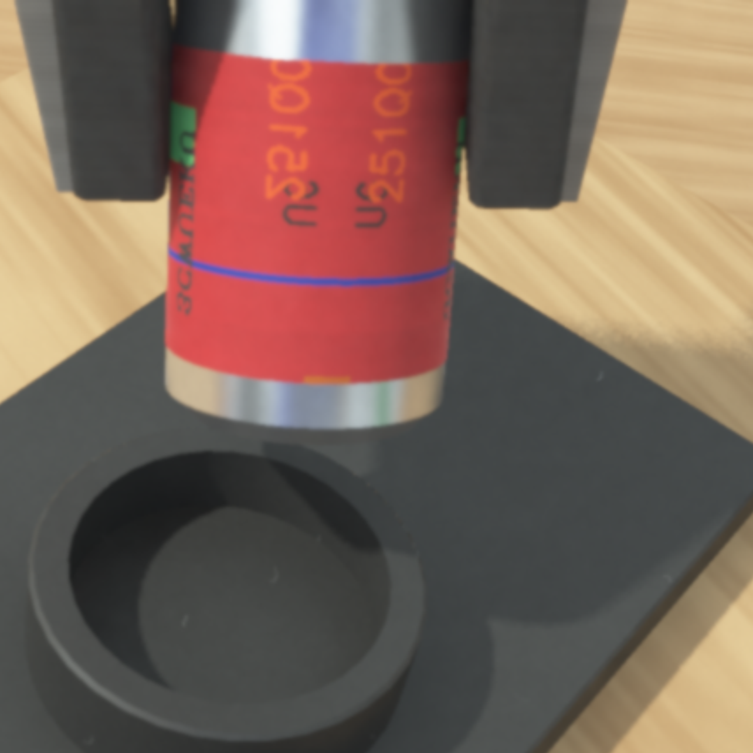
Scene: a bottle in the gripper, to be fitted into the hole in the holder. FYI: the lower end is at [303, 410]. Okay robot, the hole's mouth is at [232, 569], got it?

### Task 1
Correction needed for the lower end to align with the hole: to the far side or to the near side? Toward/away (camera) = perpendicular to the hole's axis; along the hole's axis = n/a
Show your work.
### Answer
Lower end at [303, 410], hole at [232, 569]
Gap along the axis ≈ 11.2 mm
Pushed straight in, it lands at [283, 498]
Its miss has a component of 79.8 px to the far side
Scale that way ≈ 8.62 px/mm
Offset = 79.8 / 8.62 = 9.3 mm
Answer: Near side

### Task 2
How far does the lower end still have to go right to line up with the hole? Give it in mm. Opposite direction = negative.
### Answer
-3.1

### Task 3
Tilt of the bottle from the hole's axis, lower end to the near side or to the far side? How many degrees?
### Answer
28 degrees to the near side

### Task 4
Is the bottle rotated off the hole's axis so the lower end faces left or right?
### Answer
Right
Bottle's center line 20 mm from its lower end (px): [315, 170]
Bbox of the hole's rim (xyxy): [69, 451, 391, 702]
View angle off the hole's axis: 40 degrees
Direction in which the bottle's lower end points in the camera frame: [-0.05, 0.94, 0.34]
